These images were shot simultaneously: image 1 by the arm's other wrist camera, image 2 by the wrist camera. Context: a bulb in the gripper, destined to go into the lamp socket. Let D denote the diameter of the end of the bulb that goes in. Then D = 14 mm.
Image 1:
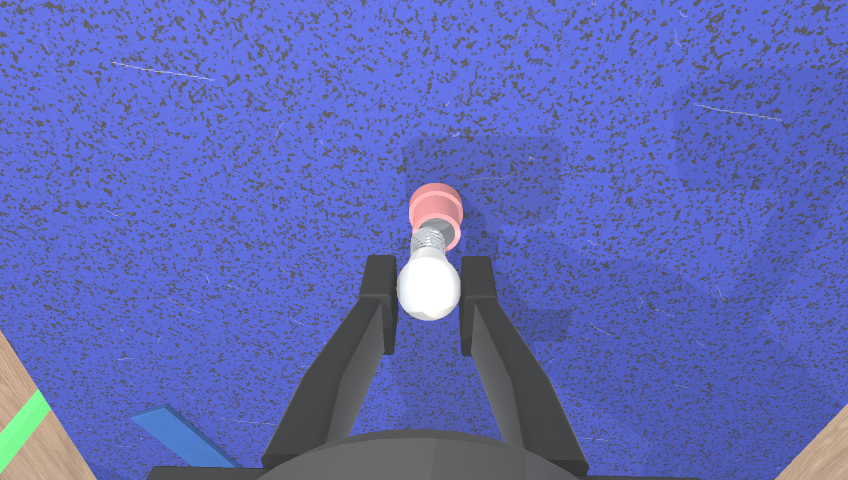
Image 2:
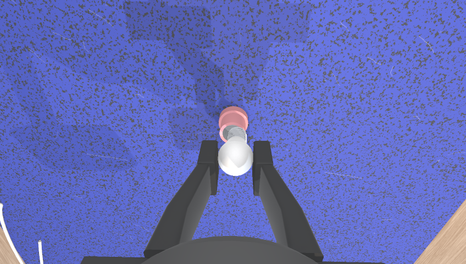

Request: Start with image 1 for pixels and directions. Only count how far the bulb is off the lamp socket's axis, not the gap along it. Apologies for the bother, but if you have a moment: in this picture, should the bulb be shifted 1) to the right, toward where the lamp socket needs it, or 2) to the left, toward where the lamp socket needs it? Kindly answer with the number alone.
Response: 1

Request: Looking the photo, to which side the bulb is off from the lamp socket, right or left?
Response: Left

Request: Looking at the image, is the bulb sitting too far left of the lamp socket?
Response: Yes

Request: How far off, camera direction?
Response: 1 mm too far from the camera.
